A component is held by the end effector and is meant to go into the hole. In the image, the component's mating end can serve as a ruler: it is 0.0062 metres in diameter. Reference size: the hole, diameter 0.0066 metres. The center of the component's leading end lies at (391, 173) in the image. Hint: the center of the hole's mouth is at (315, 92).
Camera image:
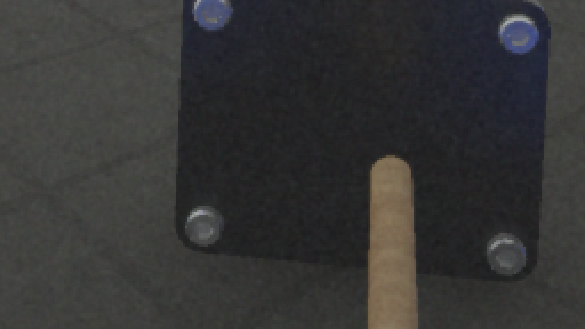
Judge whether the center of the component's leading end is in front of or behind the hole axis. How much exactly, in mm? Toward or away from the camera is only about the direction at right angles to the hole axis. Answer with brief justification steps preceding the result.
Tip at (391, 173), hole at (315, 92)
Gap along the axis ≈ 17.6 mm
Pushed straight in, it lands at (389, 115)
Its miss has a component of 17.7 px away from the viewer
Scale that way ≈ 5.62 px/mm
Offset = 17.7 / 5.62 = 3.1 mm
Answer: behind, 3.1 mm
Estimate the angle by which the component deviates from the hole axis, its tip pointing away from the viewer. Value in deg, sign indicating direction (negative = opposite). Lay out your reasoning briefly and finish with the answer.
If it were straight, the component would be seen about 30° from end-on
It's seen about 35° from end-on
Its back end leans 35 - 30 = 5° away from the viewer, so its tip points toward the viewer
Answer: -5
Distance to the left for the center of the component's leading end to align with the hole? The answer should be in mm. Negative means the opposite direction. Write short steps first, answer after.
Tip at (391, 173), hole at (315, 92)
Gap along the axis ≈ 17.6 mm
Pushed straight in, it lands at (389, 115)
Its miss has a component of 74.5 px to the right
Scale that way ≈ 5.78 px/mm
Offset = 74.5 / 5.78 = 12.9 mm
Answer: +12.9
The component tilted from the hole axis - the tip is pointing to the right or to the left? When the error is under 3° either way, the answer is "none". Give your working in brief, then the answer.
Tip at (391, 173)
20 mm back along its center line: (392, 270)
If it were straight, that would be at (394, 258)
The difference has a component of 1.6 px to the left
At about 7.61 px/mm, that's 1.6 / 7.61 = 0.2 mm
Its back end leans asin(0.2 / 20) = 1° that way, so its tip points to the right
Answer: none
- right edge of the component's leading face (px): (408, 174)
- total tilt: 5°
